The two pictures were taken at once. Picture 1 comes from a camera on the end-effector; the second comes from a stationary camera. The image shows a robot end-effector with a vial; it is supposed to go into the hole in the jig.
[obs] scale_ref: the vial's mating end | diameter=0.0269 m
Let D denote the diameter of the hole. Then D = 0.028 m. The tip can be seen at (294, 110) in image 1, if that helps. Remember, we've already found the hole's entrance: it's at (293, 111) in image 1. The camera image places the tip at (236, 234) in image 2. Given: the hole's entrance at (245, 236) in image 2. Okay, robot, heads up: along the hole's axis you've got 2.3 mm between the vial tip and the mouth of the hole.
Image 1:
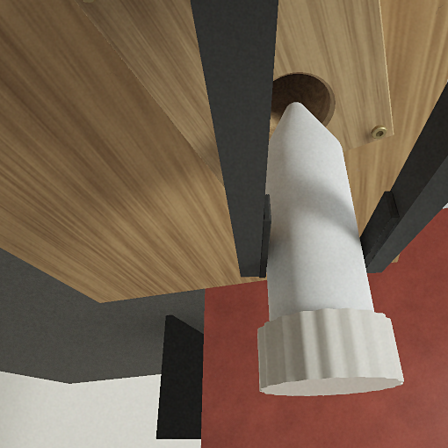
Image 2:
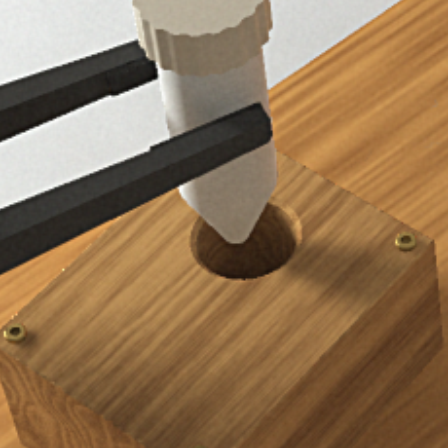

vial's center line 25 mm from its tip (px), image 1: (301, 162)
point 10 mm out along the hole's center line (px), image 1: (295, 130)
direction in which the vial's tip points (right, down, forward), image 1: [-0.03, -0.89, 0.45]
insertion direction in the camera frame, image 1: [-0.04, -0.89, 0.46]
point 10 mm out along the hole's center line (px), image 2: (241, 213)
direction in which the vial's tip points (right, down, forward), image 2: [0.04, 0.70, 0.72]
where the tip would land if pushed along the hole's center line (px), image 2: (237, 239)
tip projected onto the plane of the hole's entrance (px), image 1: (294, 106)

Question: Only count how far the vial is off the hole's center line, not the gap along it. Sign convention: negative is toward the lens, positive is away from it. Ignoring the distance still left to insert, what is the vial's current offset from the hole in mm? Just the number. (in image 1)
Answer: -2.4

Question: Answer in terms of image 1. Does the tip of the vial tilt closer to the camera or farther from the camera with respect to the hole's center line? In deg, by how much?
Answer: 1° closer

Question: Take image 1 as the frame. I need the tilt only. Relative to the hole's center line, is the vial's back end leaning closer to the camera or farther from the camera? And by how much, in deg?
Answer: 1° farther

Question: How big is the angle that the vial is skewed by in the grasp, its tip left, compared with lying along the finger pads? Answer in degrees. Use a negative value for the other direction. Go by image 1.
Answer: 0

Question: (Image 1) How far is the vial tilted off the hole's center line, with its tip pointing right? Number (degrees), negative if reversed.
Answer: 1

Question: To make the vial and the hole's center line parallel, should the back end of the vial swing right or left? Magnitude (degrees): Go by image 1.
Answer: 1° right
